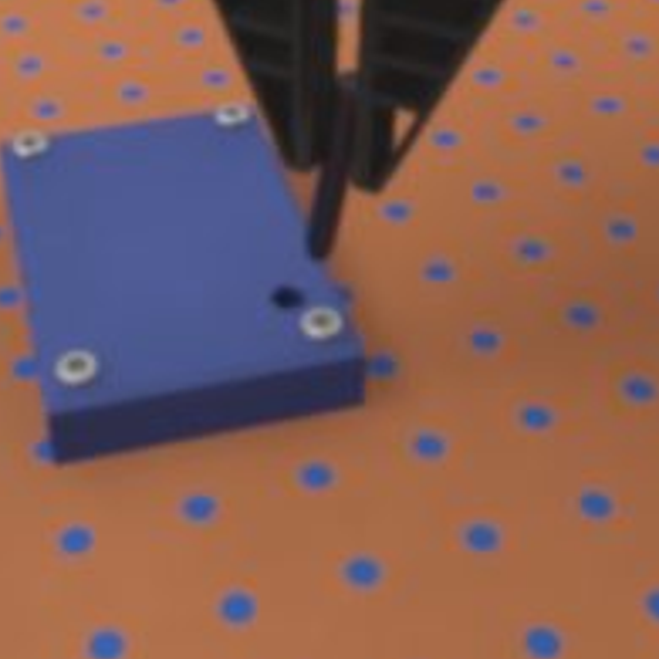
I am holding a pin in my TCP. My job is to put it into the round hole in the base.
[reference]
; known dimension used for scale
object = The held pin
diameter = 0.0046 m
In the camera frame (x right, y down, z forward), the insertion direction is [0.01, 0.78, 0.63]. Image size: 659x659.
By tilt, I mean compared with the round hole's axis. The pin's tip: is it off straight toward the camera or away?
Away, by 6.0°.
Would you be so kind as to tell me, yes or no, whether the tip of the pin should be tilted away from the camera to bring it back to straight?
No
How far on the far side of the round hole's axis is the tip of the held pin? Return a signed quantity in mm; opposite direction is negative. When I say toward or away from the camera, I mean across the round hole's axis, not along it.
-2.6
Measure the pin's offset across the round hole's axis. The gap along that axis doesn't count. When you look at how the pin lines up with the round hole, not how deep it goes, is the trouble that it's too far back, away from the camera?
No
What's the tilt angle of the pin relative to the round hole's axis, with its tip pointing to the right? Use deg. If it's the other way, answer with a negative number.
-7.2
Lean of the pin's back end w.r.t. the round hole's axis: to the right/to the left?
right
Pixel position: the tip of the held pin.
(317, 254)
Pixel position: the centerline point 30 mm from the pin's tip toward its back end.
(350, 98)
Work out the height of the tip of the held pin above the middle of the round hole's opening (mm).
10.7 mm
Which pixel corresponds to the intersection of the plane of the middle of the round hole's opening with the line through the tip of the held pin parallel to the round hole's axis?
(315, 308)
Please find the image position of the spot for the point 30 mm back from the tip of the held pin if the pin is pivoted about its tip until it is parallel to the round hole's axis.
(322, 82)
